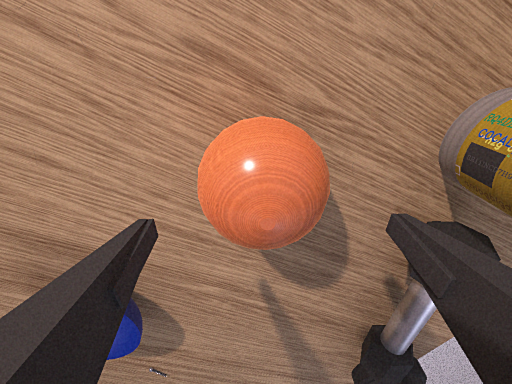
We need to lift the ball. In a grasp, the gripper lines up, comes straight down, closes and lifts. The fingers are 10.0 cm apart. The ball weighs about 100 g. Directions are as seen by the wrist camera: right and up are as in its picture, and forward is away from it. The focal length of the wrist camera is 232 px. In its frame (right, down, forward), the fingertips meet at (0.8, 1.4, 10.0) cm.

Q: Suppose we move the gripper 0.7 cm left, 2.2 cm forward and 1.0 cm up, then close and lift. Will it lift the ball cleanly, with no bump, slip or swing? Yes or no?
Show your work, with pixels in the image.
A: Open fingertips: (160, 202) and (349, 198)
Their height above the table: 4.2 cm
Way in: clear.
The fingers overlap it by 2.8 cm from their tips.
Width at the pads: 6.6 cm
Once gripped, the pads press on it about 15° from head-on.
Weight: about 100 g
Center of mass: (262, 184), 0.6 cm horizontally from the middle of where it's gripped
The pads can hold that.
Answer: Yes

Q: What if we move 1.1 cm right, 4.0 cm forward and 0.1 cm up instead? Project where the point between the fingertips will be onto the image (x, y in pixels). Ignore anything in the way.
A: (287, 213)

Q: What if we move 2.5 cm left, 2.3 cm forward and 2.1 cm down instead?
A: (222, 257)
